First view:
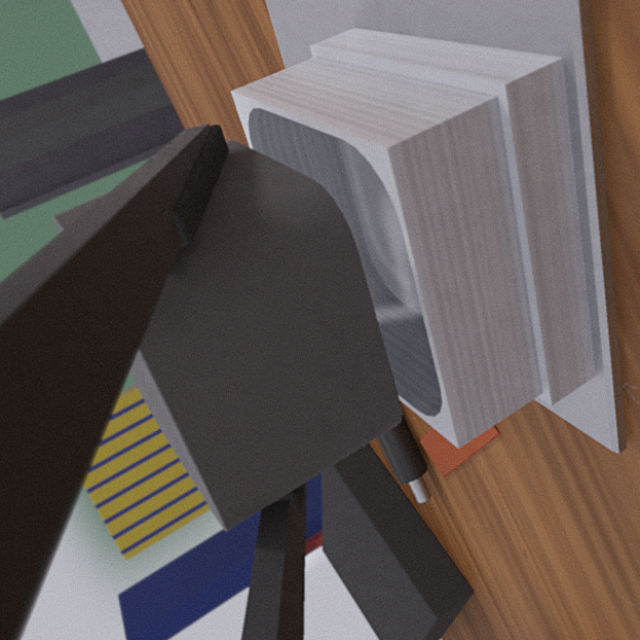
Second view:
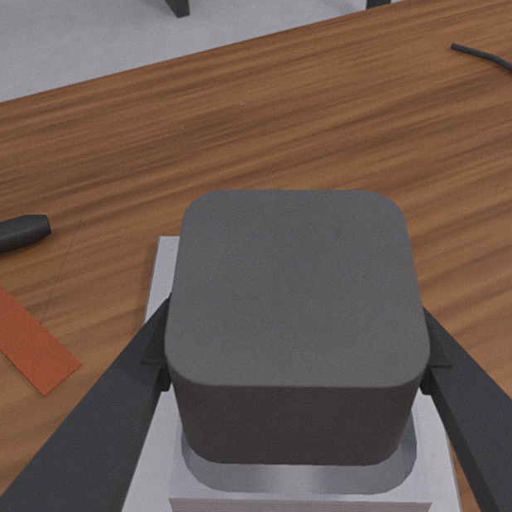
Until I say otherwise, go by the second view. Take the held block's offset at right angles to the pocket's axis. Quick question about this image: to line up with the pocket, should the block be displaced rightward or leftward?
It should be displaced rightward.
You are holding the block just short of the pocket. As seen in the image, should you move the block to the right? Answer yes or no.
Yes
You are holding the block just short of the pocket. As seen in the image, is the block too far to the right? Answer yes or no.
No
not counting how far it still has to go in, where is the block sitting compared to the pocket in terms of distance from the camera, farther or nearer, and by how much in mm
farther, 1 mm
